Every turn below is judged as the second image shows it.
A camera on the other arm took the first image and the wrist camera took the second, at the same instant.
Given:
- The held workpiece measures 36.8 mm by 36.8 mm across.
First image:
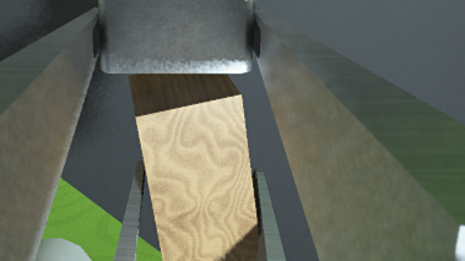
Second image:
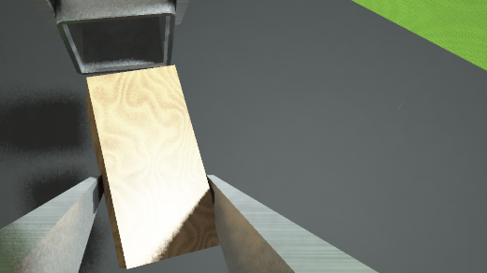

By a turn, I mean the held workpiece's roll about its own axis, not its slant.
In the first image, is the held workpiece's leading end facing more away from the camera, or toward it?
toward

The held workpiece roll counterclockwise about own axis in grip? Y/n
no
